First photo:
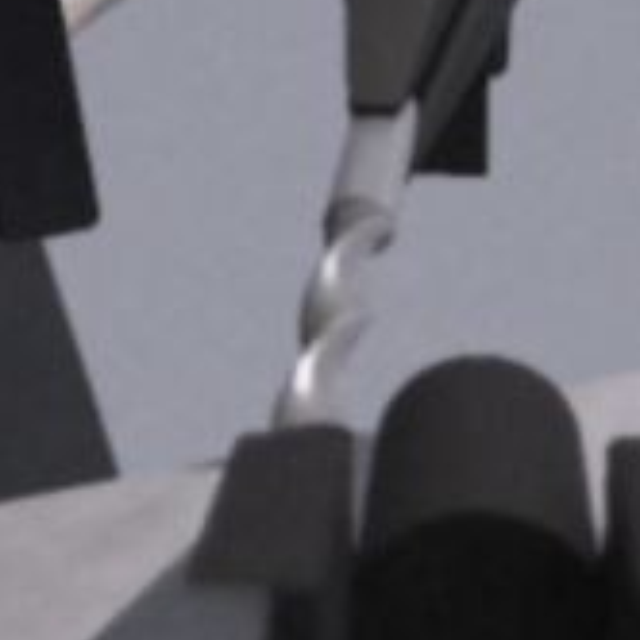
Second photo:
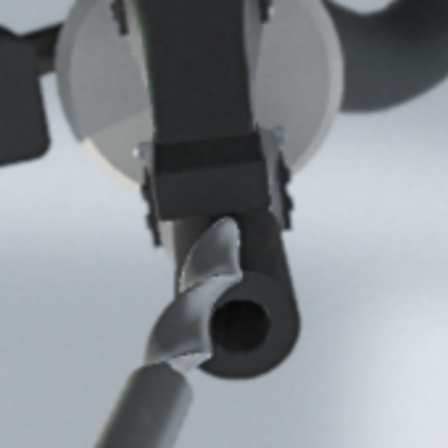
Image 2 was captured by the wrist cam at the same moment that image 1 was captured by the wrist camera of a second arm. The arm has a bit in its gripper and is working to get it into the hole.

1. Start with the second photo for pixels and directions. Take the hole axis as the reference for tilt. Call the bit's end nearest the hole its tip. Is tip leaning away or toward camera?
toward
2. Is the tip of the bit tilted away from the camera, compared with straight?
No
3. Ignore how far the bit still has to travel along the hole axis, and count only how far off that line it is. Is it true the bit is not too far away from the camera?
Yes
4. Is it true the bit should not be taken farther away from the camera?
No
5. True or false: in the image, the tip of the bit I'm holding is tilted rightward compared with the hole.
True
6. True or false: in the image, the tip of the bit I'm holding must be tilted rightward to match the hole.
False
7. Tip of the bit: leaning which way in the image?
Right
